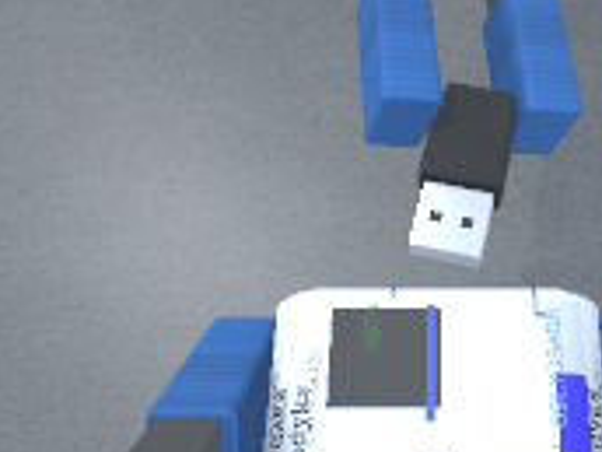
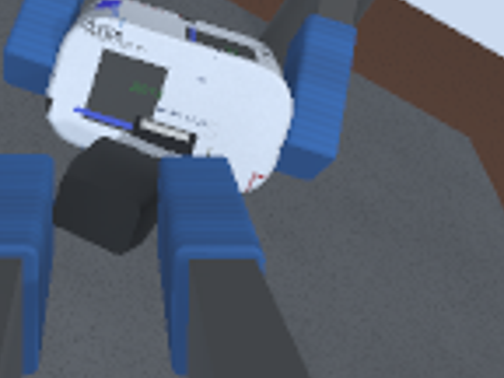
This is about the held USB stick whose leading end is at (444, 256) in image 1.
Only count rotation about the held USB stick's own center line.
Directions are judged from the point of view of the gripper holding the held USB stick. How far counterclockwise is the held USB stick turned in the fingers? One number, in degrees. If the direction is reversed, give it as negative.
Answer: -18
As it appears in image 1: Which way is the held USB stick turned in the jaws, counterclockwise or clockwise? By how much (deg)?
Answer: 18° counterclockwise
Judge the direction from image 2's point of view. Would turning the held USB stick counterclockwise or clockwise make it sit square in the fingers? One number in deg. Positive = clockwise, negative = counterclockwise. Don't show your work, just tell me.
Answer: -18
